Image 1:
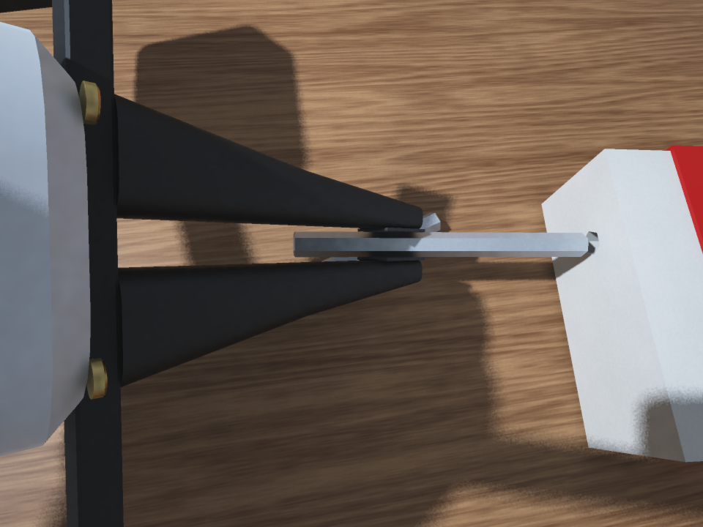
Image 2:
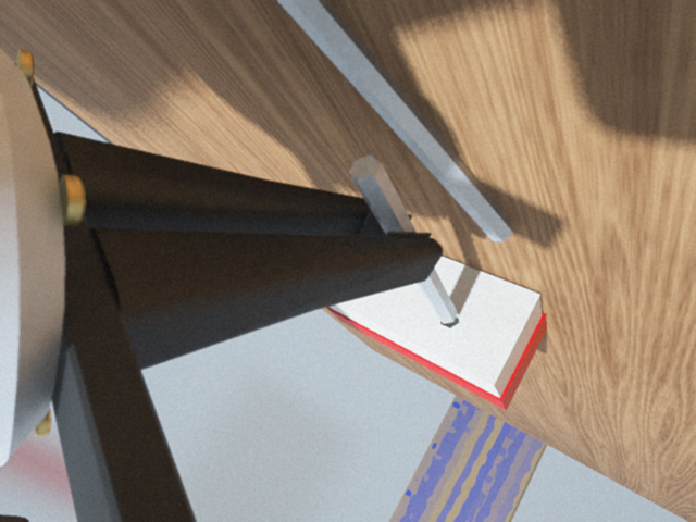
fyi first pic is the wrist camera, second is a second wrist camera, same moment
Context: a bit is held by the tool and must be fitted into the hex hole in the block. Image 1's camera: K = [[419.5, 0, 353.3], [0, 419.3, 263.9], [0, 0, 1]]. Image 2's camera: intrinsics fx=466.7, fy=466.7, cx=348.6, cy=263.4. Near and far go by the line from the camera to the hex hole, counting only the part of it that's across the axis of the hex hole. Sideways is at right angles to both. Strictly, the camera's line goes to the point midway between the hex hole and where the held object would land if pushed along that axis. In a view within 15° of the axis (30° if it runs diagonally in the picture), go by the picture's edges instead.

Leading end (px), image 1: [582, 244]
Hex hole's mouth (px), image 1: [591, 242]
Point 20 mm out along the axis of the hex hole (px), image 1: [526, 242]
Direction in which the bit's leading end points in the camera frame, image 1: [0.99, 0.00, 0.10]
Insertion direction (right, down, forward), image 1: [0.99, 0.00, 0.10]
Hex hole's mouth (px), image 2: [449, 318]
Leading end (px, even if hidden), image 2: [447, 314]
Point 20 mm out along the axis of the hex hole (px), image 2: [437, 297]
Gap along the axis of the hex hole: 2.6 mm
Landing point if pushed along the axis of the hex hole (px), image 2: [448, 317]
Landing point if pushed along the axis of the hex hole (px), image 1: [591, 244]

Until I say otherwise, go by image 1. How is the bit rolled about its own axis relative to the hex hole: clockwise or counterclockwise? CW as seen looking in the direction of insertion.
Clockwise

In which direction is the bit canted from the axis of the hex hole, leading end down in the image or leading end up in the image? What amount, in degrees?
0°
